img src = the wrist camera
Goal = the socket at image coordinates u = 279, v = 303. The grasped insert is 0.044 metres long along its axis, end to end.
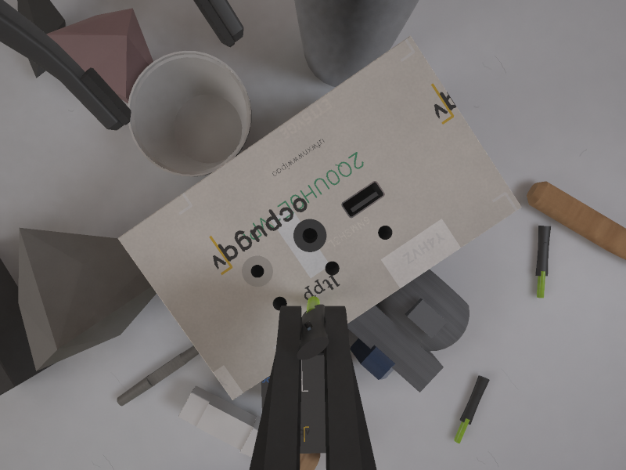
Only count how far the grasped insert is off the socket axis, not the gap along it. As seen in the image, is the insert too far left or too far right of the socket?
Too far right
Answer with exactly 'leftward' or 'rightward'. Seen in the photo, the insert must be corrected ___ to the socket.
leftward
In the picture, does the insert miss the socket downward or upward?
It misses upward in the picture.
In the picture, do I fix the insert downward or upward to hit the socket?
Fix it downward in the picture.
